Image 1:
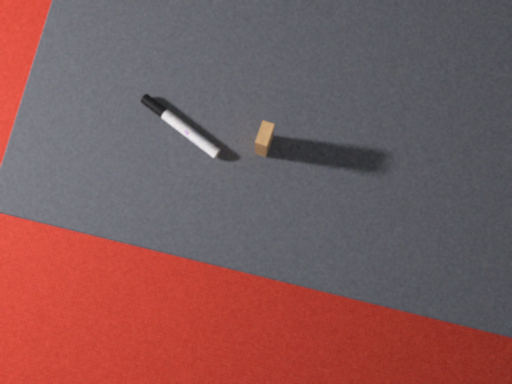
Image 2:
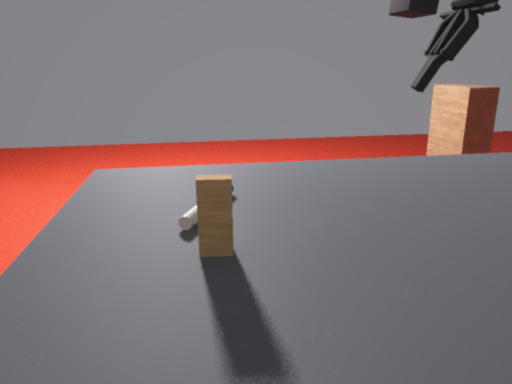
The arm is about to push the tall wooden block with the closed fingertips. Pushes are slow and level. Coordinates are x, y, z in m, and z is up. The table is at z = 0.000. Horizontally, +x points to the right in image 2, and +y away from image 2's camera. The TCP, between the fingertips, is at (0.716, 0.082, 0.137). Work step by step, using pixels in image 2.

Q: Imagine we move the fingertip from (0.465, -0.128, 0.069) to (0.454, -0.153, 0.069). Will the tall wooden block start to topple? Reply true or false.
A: Center of mass: (215, 215)
Path: (228, 176) to (214, 183)
The push is 0.069 m up, and the edge of the base is 0.010 m past the center of mass.
Tipping takes table friction over about 0.1, and most tables have more.
Answer: true
